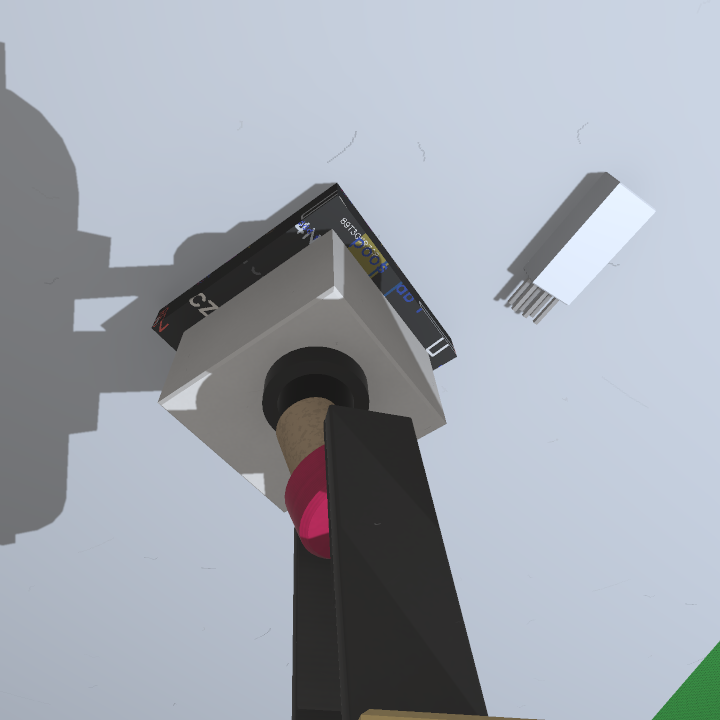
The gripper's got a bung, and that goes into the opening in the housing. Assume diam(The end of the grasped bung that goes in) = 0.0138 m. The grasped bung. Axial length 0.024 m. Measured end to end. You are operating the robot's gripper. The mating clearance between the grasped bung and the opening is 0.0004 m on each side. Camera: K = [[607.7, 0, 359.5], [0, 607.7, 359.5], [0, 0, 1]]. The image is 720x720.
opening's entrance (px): (316, 405)
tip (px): (308, 425)
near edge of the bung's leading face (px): (308, 397)
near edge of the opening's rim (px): (316, 373)
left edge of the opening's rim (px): (277, 404)
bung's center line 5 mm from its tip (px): (317, 441)
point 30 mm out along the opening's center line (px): (313, 529)
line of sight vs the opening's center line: 38 degrees
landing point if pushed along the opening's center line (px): (308, 408)
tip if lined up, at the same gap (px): (315, 421)
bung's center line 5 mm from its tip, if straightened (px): (307, 443)
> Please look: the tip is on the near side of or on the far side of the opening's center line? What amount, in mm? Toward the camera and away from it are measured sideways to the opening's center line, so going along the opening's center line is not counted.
far side, 0.8 mm
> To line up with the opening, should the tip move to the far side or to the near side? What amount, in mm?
near side, 0.8 mm
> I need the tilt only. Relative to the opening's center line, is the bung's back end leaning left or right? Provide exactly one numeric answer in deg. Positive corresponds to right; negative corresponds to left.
+21
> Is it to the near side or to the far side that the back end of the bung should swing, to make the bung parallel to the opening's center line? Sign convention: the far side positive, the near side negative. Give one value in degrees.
+2
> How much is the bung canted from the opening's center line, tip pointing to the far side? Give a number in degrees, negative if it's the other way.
+2
